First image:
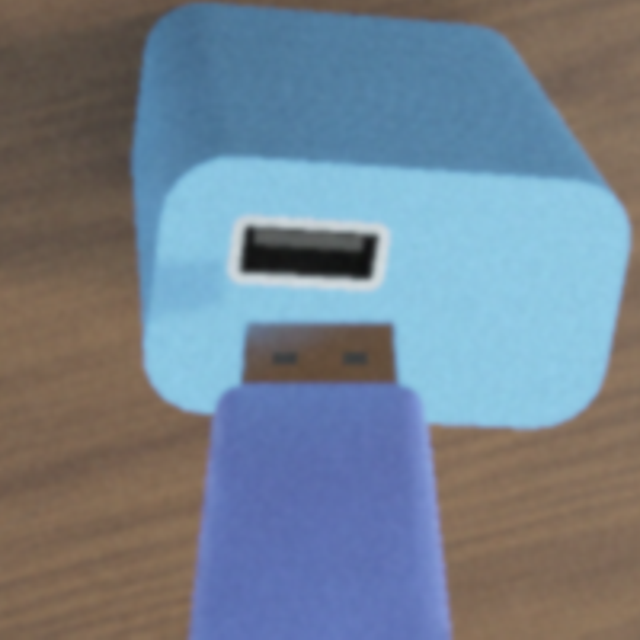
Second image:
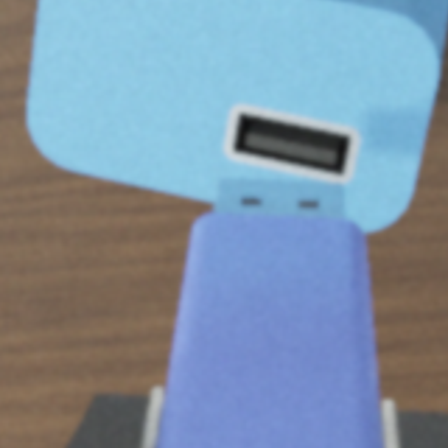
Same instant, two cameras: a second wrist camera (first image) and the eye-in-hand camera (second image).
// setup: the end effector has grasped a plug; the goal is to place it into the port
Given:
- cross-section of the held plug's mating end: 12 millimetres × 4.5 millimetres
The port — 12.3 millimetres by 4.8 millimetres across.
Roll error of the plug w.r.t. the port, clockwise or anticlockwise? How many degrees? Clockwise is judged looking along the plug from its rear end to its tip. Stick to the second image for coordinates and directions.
Anticlockwise, 8°

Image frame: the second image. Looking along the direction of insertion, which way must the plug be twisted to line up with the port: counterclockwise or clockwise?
clockwise

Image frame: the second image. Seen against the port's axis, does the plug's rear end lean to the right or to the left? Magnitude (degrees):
Right, 8°

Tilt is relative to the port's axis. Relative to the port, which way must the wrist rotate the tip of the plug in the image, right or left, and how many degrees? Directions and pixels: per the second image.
Right, 8 degrees

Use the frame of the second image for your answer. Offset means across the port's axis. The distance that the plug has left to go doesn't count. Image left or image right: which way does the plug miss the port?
Image right

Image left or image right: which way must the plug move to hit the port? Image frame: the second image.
Image left

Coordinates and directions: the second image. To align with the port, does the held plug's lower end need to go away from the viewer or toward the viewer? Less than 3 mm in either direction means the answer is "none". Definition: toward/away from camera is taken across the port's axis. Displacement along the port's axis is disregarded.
none
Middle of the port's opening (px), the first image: (309, 253)
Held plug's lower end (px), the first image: (320, 346)
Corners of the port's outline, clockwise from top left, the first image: (243, 223), (381, 232), (373, 281), (236, 273)
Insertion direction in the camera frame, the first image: [-0.13, -0.26, 0.96]
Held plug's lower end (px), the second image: (280, 200)
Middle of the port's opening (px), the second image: (291, 143)
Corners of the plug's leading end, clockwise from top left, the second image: (218, 176), (343, 181), (341, 224), (217, 218)
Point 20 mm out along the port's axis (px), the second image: (261, 217)
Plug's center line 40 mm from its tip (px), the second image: (271, 428)
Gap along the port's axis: 15 mm
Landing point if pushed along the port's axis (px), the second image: (301, 144)
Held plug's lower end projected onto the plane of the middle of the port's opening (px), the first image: (296, 254)
